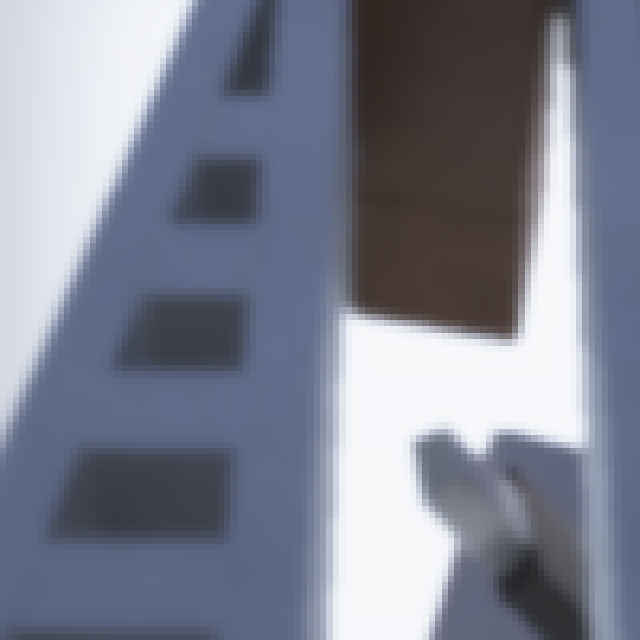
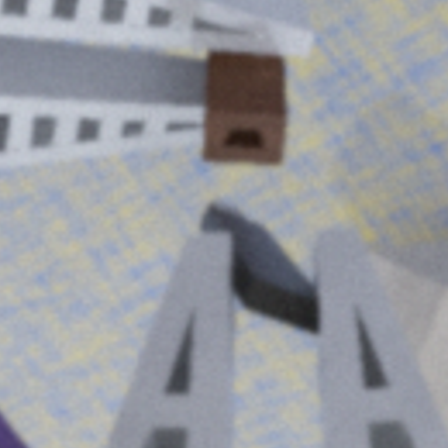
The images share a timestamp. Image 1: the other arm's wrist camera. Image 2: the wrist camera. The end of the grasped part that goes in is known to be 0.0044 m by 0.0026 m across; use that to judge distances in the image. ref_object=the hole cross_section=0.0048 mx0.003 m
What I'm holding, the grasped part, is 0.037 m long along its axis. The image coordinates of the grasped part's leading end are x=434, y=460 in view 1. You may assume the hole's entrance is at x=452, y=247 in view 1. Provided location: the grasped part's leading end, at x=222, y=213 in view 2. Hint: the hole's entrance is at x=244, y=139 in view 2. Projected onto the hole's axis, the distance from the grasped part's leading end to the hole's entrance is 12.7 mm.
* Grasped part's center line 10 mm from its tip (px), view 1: x=538, y=560
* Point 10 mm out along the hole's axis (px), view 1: x=446, y=385
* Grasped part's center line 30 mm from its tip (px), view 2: x=270, y=283
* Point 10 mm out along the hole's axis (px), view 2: x=244, y=196
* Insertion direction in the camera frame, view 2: [-0.03, -0.62, 0.78]
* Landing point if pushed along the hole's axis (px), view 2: x=224, y=138
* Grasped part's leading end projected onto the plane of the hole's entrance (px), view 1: x=440, y=286
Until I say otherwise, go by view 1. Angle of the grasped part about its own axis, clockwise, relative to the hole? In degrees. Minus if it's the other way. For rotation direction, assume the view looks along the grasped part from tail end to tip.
22.3
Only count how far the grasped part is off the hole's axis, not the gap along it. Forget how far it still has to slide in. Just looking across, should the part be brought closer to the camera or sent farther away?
farther away
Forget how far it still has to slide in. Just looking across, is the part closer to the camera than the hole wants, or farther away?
closer
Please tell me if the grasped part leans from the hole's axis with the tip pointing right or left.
Left
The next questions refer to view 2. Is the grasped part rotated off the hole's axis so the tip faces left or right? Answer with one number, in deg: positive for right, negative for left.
-8.6
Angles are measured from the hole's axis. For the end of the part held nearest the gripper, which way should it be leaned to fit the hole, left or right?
left
